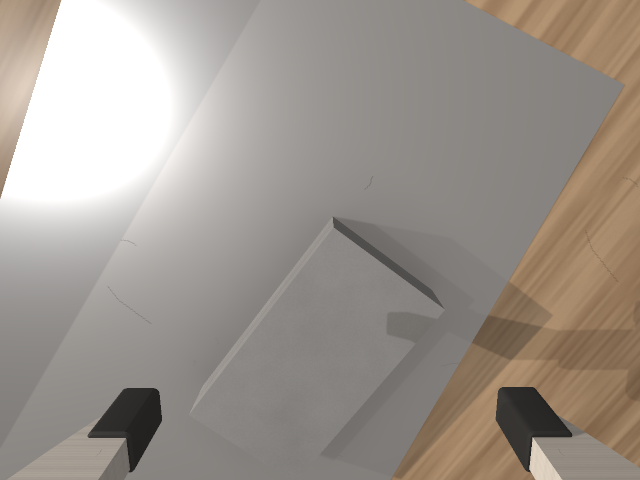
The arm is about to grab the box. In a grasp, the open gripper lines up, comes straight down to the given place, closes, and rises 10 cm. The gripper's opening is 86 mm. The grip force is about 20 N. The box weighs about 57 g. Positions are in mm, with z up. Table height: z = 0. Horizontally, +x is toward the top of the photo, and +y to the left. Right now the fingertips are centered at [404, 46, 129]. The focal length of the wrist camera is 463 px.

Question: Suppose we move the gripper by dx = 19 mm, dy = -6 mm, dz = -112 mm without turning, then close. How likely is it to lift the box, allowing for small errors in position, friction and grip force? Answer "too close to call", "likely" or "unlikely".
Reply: unlikely
